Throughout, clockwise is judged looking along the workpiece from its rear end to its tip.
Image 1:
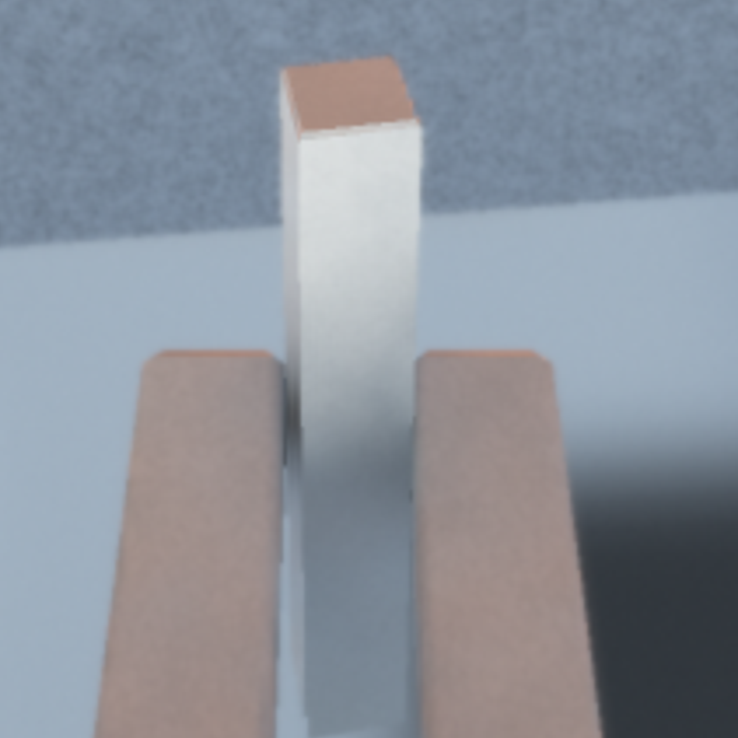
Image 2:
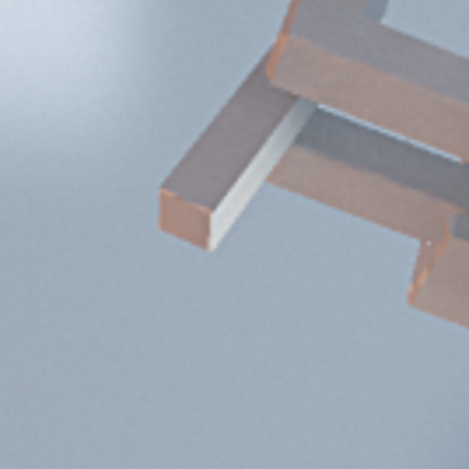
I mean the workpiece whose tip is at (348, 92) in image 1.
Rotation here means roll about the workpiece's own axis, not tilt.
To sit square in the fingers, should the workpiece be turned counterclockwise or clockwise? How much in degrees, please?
Counterclockwise, 11°

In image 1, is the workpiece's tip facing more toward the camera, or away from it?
Toward
